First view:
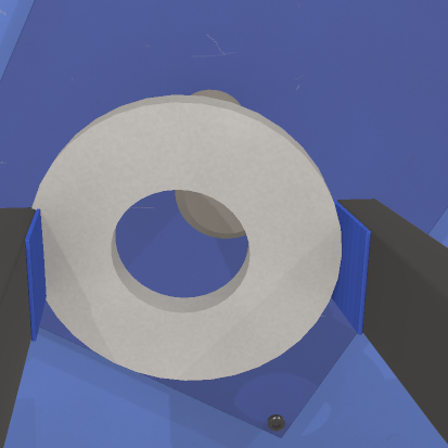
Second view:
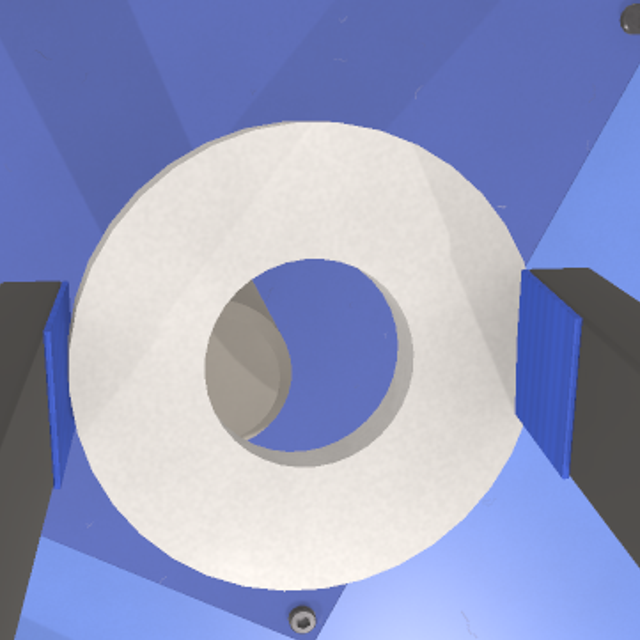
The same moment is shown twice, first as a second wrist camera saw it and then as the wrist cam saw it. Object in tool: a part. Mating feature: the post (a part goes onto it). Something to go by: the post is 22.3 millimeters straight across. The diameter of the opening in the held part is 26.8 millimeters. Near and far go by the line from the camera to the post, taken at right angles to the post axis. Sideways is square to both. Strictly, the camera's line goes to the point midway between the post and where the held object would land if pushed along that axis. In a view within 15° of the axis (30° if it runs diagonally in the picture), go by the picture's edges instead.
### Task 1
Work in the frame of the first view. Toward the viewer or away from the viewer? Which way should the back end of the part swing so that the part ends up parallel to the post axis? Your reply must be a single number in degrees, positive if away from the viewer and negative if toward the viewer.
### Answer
-3
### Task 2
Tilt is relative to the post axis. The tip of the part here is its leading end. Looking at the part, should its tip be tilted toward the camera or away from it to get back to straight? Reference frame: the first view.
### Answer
away
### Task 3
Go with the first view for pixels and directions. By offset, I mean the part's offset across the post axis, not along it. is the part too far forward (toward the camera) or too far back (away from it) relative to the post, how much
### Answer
too far back, 4.8 mm
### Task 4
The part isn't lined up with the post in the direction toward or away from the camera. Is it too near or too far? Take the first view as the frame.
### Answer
Too far
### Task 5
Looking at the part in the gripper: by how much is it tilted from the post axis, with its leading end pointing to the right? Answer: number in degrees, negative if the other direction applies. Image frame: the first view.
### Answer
5
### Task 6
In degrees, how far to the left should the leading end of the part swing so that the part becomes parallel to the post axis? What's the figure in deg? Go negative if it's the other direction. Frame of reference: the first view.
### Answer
5
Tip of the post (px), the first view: [228, 193]
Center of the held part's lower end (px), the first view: [180, 240]
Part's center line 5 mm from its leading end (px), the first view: [179, 251]
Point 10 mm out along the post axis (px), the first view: [233, 210]
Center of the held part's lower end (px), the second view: [298, 353]
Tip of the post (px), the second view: [215, 380]
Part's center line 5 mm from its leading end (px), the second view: [309, 363]
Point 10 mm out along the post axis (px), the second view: [222, 406]
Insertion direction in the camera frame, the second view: [-0.05, -0.22, 0.97]
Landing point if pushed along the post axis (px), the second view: [286, 331]
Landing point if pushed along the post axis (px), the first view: [179, 222]
